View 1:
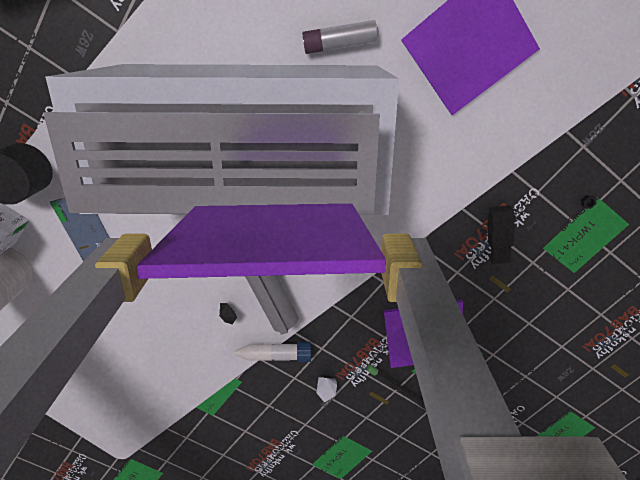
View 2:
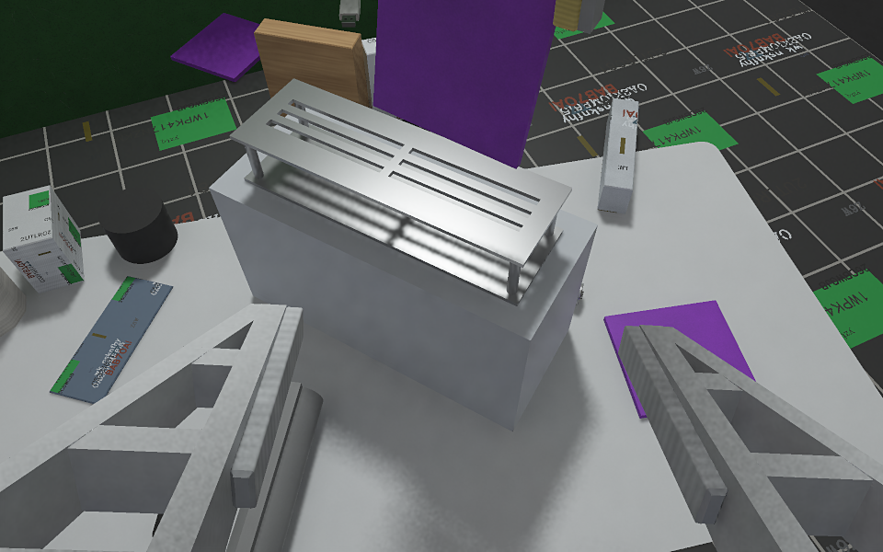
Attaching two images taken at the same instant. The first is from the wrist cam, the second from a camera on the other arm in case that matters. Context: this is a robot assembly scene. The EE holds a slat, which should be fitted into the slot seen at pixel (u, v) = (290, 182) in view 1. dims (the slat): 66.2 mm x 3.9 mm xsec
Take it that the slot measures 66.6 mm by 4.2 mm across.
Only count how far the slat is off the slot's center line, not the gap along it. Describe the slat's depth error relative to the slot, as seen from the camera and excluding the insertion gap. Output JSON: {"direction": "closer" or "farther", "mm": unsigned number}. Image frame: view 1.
{"direction": "farther", "mm": 1.1}

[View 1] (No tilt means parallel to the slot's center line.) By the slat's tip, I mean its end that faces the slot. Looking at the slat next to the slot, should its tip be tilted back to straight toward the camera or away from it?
Its tip should be tilted back toward the camera.

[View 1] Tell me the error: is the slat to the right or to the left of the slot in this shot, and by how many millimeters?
To the left, 4.2 millimeters
